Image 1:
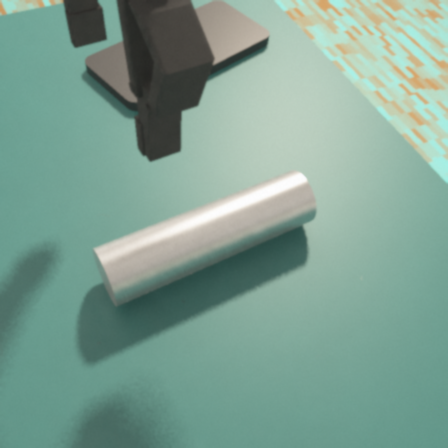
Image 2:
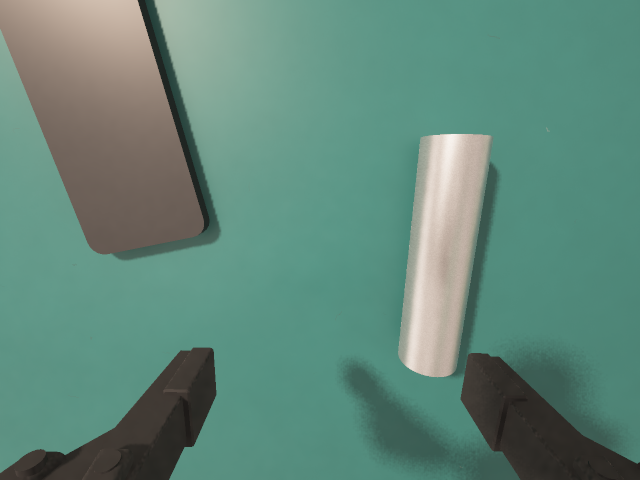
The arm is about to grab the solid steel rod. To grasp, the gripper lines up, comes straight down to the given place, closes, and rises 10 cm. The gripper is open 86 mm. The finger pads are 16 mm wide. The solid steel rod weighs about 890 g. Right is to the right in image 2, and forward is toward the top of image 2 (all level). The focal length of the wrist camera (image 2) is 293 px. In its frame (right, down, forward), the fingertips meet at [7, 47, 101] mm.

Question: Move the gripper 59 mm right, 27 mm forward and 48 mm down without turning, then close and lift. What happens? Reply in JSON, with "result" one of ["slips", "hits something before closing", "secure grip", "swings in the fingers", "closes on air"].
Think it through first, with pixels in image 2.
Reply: Open fingertips: [367, 254] and [542, 259]
Their height above the table: 37 mm
Way in: clear.
Between the pads: nothing. They close 3 mm short of it.
Answer: {"result": "closes on air"}

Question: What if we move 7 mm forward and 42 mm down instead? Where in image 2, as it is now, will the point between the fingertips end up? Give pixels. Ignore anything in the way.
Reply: [333, 301]

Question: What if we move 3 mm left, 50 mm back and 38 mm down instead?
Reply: [327, 407]
